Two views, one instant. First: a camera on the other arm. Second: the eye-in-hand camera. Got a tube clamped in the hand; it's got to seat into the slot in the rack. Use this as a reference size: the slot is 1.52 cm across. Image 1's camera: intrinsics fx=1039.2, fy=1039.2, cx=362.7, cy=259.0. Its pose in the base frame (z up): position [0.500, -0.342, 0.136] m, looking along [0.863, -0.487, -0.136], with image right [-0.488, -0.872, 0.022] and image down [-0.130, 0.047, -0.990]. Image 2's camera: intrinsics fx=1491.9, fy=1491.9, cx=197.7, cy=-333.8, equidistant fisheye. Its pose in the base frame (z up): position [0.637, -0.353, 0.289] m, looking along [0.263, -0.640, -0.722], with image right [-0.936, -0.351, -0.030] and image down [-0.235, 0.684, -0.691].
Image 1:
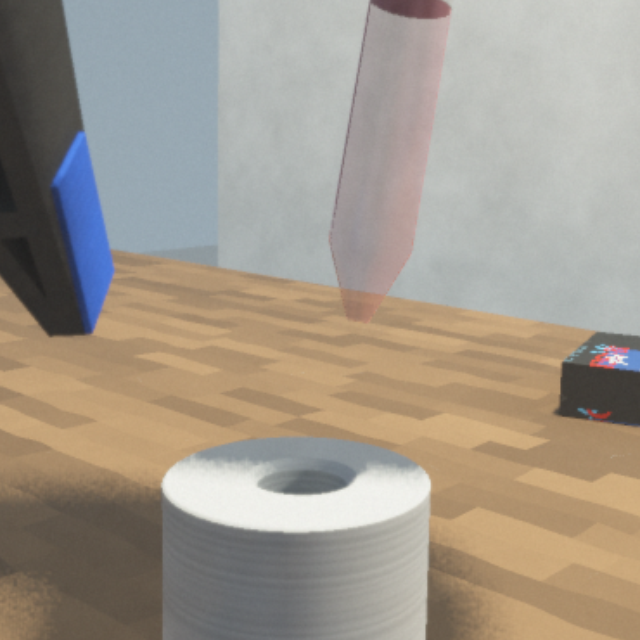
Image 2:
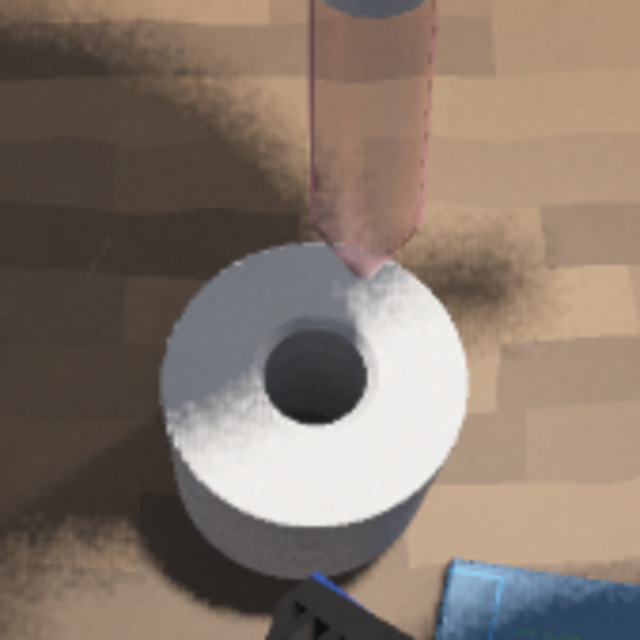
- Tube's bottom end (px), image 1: (357, 321)
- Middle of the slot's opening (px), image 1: (302, 475)
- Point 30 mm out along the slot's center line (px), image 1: (305, 298)
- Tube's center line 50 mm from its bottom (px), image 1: (406, 28)
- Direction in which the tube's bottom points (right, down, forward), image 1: [-0.17, 0.98, -0.08]
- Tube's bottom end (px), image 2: (363, 268)
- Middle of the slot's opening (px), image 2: (315, 373)
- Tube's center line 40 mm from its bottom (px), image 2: (371, 62)
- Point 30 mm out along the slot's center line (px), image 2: (324, 307)
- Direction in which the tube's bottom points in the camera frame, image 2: [0.06, 0.85, 0.52]
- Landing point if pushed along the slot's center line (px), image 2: (352, 329)
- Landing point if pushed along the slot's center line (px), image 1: (354, 473)

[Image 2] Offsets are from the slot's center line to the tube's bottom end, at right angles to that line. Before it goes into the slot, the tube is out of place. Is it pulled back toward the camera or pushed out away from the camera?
Pushed out

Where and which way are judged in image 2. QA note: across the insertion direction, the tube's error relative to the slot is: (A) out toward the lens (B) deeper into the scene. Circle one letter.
B

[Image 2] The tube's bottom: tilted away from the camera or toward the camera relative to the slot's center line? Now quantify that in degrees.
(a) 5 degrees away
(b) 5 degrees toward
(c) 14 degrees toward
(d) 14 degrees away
c

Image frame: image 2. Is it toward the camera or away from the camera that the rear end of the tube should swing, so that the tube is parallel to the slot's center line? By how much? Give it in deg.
Toward, 14 degrees

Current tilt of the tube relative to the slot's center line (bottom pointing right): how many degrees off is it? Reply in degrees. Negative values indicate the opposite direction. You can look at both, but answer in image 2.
4

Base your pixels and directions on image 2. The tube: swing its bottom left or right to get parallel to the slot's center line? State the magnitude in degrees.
Left, 4 degrees
